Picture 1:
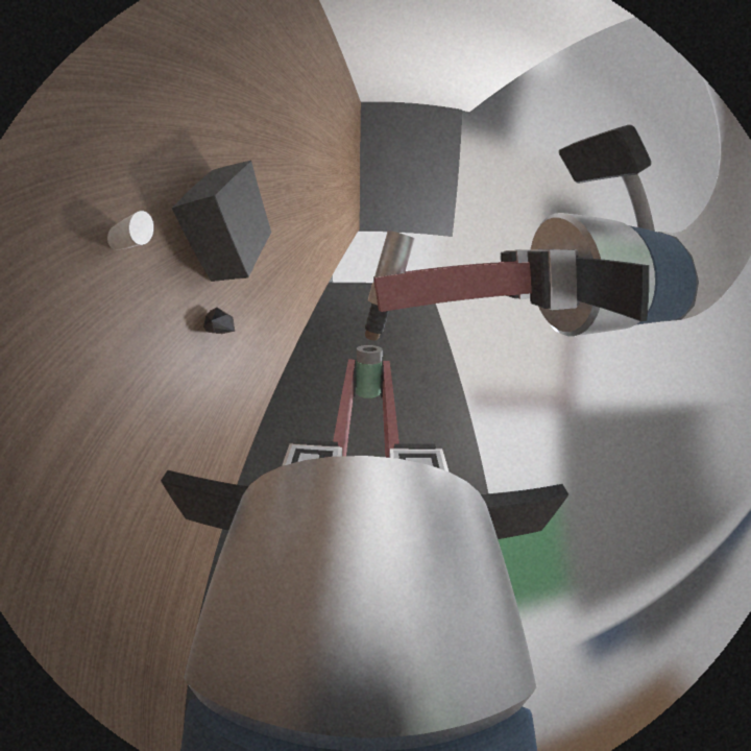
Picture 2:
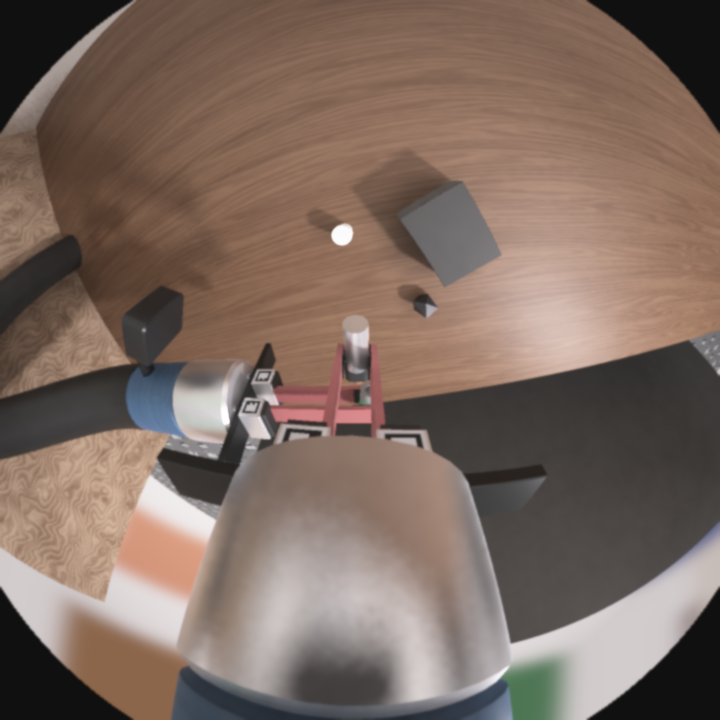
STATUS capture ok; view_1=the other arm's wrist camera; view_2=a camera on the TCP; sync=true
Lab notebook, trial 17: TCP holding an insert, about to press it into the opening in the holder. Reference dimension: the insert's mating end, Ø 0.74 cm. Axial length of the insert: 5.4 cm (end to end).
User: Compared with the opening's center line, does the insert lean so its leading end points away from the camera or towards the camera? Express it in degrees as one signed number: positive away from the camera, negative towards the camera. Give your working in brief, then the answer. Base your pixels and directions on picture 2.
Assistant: If it were straight, the insert would be seen about 45° from end-on
It's seen about 33° from end-on
Its back end leans 45 - 33 = 12° towards the camera, so its leading end points away from the camera
Answer: 12
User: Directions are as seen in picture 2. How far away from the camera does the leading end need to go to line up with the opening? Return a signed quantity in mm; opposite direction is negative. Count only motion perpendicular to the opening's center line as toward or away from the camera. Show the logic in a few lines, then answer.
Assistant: Picture 2: leading end at [357, 380], opening at [370, 389]
Picture 1: leading end at [371, 338], opening at [369, 348]
Let g be the gap along the axis, d the offset away from picture 2's camera, and s the offset to the right in picture 2
s ≈ -9.4 mm
In picture 2 it looks 5.0 mm out along the axis: 0.69 g + 0.72 d + 0.03 s = 5.0
In picture 1 it looks 0.6 mm across the axis (right is positive): -1.0 d + 0.05 s = 0.6
Solving: g = 8.8 mm, d = -1.1 mm
Answer: 1.1
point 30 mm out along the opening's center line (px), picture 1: [371, 294]
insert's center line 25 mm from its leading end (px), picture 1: [384, 291]
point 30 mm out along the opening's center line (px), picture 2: [374, 356]
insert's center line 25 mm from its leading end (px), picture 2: [356, 358]
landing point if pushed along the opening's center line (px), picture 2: [357, 389]
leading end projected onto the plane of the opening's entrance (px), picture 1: [370, 354]
